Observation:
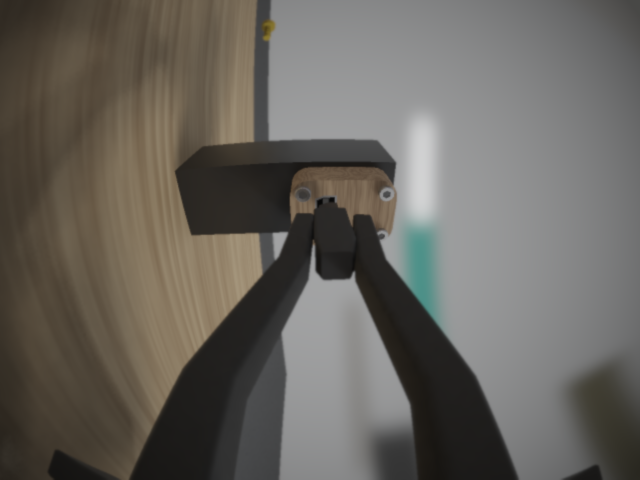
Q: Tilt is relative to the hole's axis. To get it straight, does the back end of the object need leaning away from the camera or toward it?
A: Away from the camera
